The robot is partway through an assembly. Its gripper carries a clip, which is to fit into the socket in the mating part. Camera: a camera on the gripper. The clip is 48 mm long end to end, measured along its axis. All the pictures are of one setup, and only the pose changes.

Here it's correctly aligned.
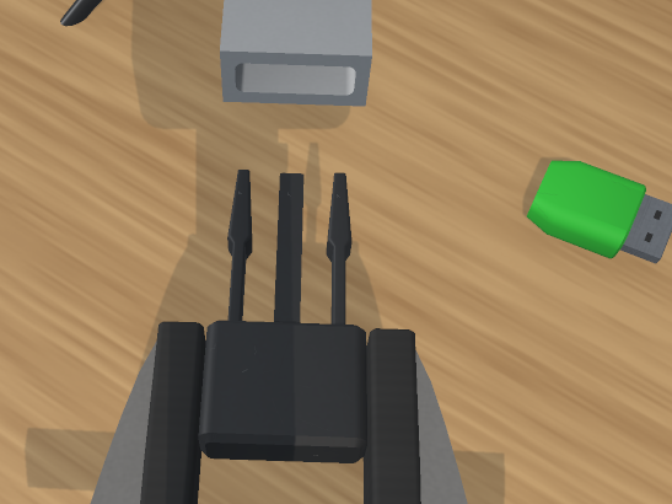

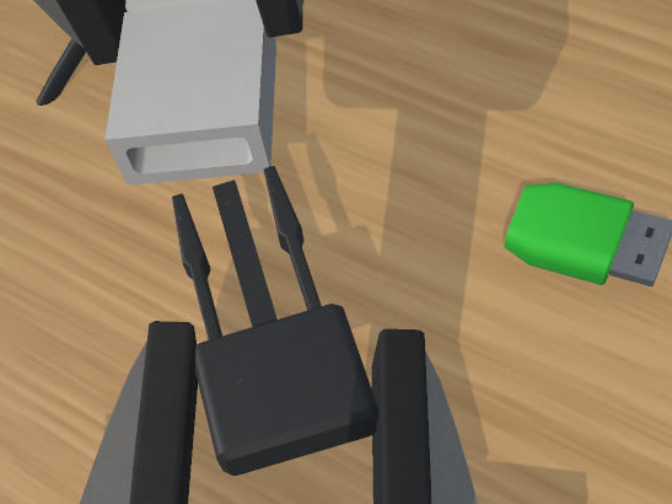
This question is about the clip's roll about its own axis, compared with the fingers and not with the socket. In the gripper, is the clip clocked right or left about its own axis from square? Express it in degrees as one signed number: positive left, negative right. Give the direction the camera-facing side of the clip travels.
9

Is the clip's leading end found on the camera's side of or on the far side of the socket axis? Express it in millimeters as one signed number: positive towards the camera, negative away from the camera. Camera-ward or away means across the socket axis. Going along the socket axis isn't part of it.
1.1

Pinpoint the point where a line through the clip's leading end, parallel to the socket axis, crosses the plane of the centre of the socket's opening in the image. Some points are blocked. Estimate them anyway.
[228, 156]

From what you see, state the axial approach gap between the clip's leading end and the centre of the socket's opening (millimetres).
7.2 mm

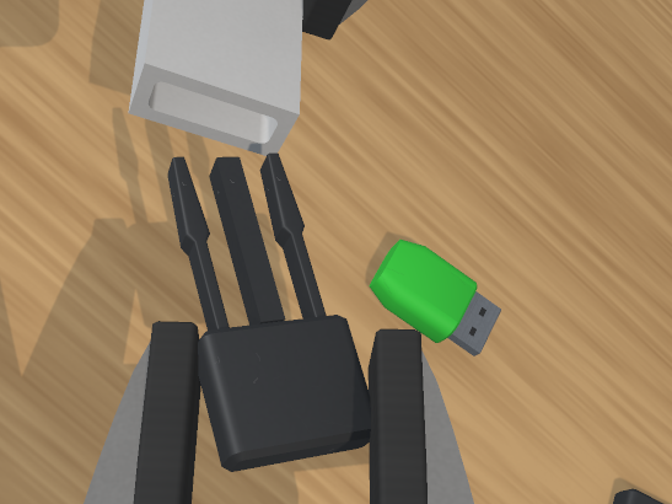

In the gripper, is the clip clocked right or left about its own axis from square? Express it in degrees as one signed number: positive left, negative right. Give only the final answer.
-18

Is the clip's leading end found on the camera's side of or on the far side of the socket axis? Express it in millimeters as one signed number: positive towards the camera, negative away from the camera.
0.9

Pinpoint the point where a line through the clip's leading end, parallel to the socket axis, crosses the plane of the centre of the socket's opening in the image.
[227, 111]

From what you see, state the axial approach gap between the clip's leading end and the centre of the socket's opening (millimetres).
10.9 mm

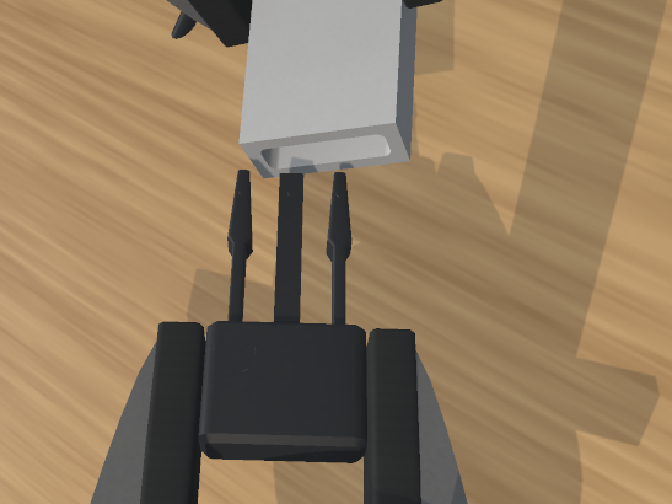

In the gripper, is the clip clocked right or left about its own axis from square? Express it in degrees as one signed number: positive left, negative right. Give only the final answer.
1

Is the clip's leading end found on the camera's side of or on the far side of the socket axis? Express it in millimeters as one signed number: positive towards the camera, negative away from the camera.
-2.0

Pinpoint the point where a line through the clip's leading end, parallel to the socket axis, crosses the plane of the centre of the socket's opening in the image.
[293, 156]

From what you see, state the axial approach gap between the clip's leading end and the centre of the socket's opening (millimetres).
4.4 mm

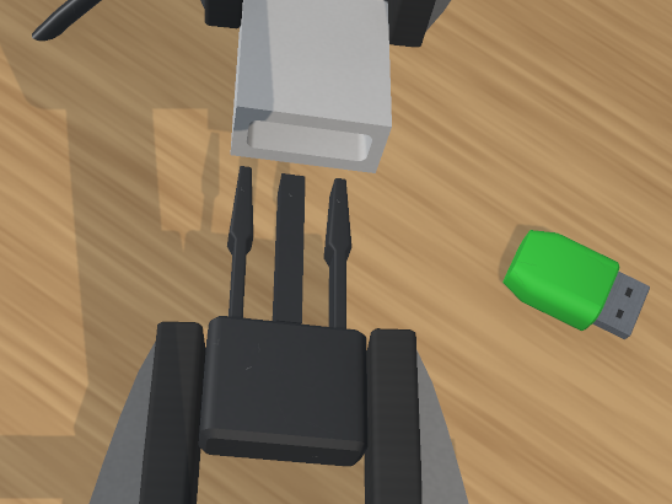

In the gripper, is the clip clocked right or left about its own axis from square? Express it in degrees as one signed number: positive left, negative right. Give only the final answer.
-8

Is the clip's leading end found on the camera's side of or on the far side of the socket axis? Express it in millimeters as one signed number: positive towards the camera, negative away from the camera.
0.4

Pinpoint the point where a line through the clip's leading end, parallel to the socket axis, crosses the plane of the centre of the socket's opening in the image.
[292, 139]

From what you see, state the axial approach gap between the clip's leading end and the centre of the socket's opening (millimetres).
9.2 mm

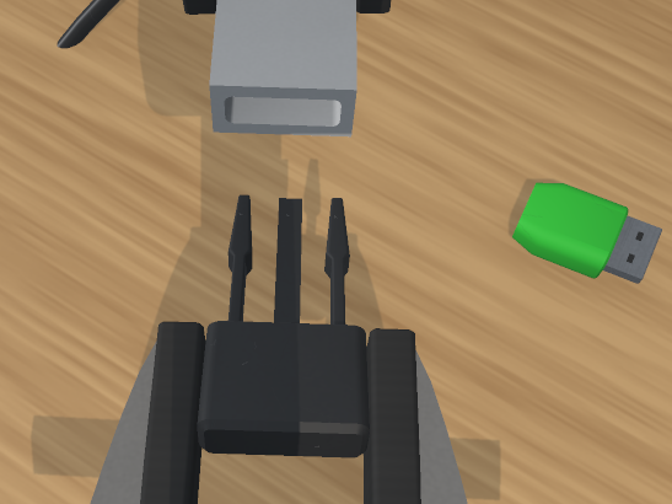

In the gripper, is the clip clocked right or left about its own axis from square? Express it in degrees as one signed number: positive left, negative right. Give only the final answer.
0

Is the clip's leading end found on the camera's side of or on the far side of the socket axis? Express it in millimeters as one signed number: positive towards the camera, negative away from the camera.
0.3

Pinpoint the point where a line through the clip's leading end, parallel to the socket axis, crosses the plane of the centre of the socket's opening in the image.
[293, 111]

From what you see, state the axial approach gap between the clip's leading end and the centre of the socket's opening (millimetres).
21.5 mm

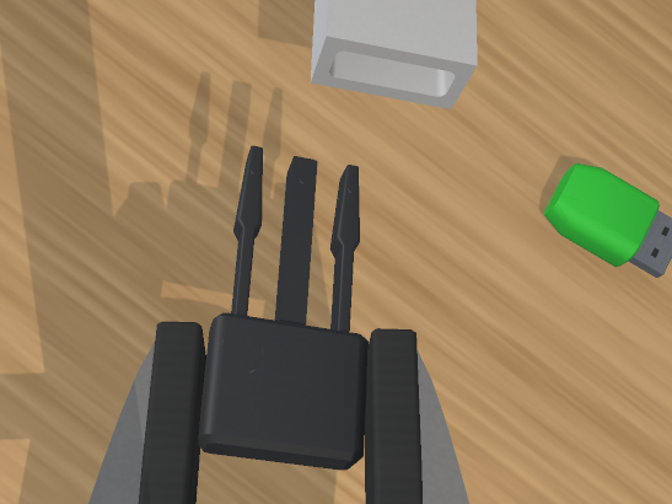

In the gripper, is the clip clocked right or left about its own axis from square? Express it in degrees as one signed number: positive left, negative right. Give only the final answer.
-12

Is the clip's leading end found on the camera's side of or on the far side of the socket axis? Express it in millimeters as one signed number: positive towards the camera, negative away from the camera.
3.1

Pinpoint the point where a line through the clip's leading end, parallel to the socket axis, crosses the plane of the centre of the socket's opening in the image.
[307, 60]

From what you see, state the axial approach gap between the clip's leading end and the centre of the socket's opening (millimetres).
20.2 mm

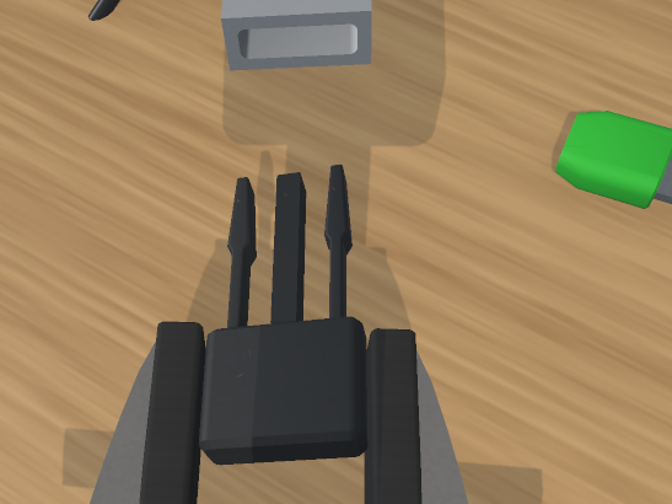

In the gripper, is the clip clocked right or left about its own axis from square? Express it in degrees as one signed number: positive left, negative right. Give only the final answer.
14

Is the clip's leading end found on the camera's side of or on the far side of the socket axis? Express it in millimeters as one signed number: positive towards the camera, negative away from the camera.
-1.8

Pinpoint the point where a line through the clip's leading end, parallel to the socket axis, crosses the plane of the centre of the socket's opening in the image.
[296, 50]

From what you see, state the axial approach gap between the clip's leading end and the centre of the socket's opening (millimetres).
29.3 mm
